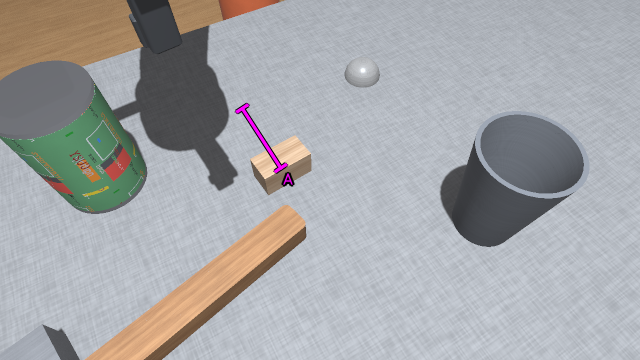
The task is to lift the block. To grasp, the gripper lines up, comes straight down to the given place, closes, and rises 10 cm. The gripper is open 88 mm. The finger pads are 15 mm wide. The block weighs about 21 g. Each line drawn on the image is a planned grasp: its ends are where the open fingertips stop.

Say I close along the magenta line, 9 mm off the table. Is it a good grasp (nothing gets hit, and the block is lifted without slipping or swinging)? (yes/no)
no
